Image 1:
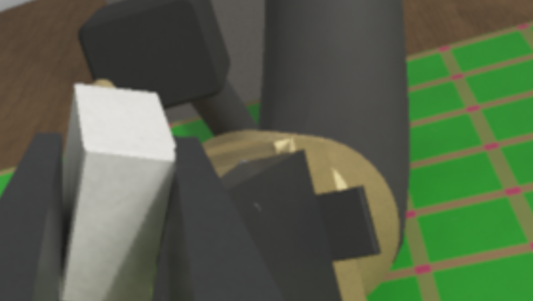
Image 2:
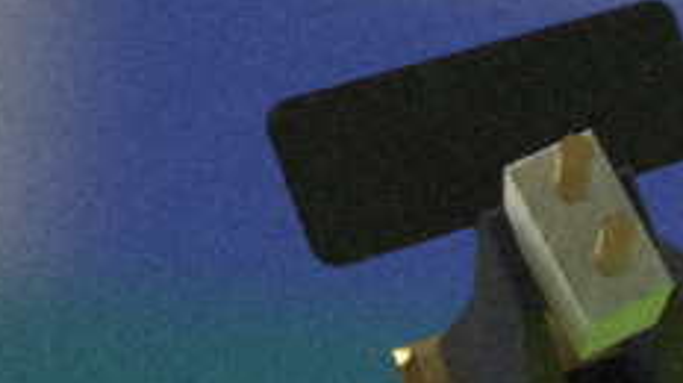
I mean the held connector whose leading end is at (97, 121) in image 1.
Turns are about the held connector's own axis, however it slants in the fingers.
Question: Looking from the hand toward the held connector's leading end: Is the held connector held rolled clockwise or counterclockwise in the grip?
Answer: clockwise
